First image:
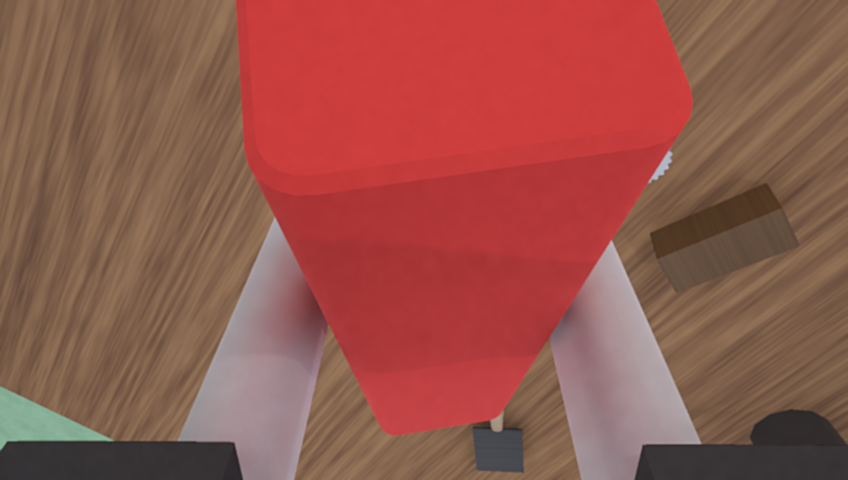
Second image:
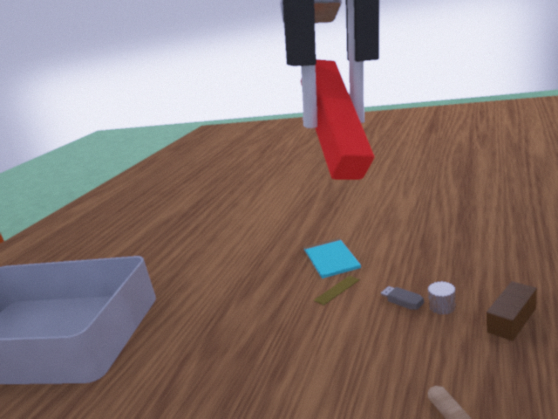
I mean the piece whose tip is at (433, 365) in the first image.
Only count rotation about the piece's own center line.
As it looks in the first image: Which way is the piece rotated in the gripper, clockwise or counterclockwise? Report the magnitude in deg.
Counterclockwise, 9°
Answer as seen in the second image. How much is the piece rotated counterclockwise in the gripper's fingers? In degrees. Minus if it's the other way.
-9
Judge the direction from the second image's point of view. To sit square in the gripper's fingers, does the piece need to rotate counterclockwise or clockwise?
Counterclockwise
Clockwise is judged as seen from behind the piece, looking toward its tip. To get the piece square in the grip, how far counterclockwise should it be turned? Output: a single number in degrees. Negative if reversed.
-9
